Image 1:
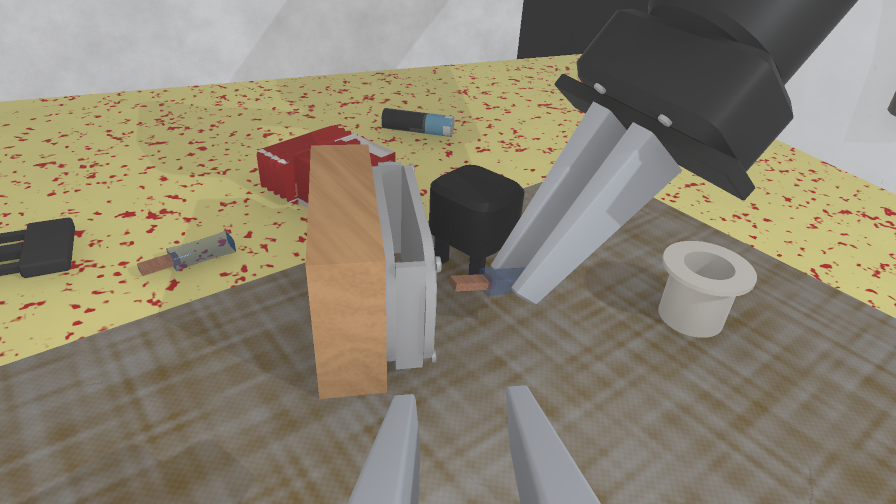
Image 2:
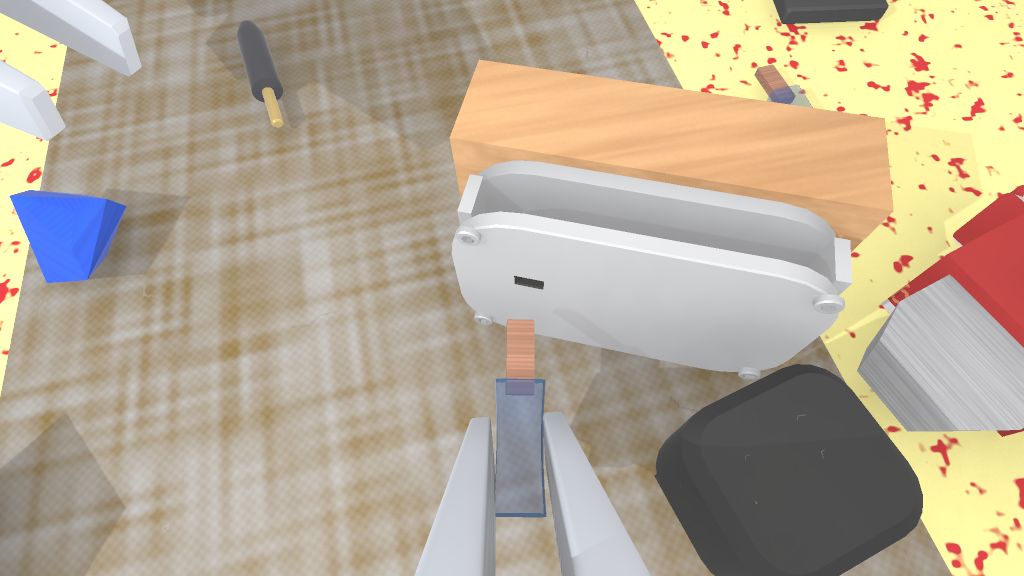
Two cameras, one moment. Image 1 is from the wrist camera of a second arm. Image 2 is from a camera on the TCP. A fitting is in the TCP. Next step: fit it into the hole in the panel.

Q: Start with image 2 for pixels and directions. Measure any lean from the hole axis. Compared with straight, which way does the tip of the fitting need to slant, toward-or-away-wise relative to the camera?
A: Away from the camera
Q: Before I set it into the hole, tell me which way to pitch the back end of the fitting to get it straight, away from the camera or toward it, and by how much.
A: Toward the camera by 9°
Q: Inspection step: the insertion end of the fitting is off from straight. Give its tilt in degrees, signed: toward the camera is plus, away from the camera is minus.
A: 9°
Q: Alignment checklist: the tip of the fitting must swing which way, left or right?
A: right
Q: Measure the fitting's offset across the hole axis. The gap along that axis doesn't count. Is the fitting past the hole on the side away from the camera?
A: Yes
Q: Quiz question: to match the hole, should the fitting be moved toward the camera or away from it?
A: Toward it
